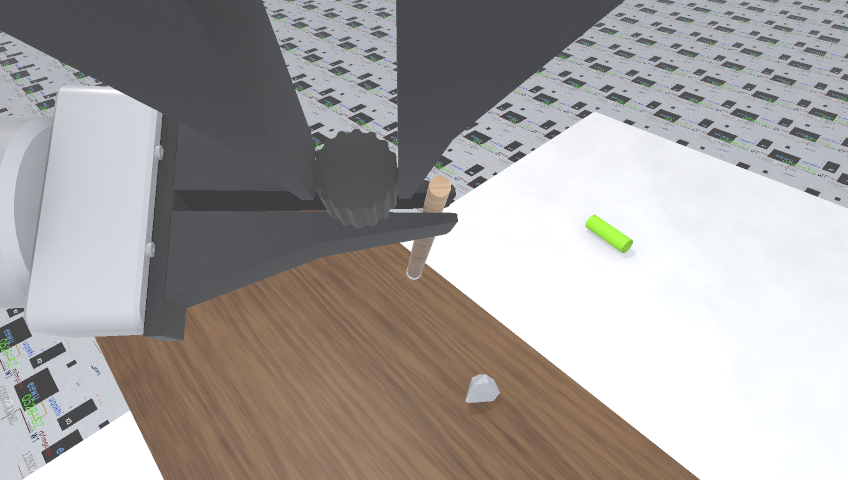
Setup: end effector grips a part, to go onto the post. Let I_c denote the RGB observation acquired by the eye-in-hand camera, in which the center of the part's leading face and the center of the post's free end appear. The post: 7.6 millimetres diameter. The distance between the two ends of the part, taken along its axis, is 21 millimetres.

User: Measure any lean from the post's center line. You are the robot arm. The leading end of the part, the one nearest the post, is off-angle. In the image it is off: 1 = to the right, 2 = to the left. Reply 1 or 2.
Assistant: 1
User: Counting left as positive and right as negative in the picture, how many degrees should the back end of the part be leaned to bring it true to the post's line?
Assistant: -2°
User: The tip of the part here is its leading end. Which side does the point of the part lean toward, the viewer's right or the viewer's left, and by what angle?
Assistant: The viewer's right, 2°
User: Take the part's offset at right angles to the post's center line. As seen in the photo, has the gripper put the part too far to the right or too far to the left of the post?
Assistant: It has put it too far to the left.
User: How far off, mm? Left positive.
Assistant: 26.2 mm
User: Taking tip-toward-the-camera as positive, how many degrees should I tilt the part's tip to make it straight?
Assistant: 2 degrees
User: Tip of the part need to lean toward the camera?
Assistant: Yes
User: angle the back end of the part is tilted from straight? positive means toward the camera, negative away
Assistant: +2°
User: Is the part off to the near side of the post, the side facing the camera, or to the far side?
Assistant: near
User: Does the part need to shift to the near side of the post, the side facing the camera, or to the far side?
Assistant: far
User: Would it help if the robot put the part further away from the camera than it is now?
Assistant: Yes
